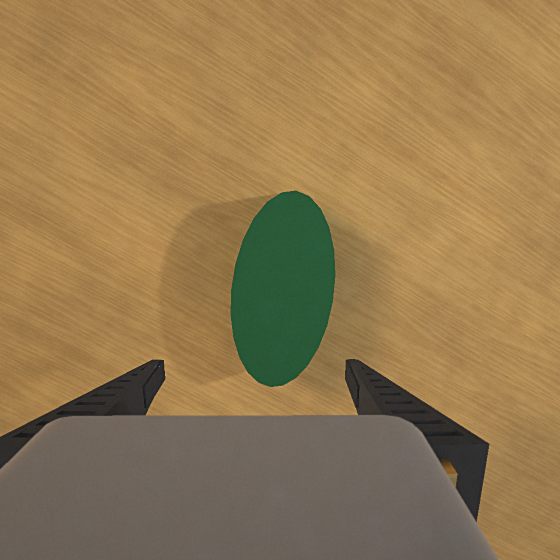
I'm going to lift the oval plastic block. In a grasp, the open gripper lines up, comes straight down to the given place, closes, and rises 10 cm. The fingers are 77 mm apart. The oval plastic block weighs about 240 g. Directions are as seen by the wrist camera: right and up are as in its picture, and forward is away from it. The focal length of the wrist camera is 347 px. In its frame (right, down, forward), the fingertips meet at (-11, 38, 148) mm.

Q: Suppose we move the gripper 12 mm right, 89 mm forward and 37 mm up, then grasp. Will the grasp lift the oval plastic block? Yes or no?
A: Yes

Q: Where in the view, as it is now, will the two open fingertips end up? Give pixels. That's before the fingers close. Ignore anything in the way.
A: (225, 282) and (338, 282)
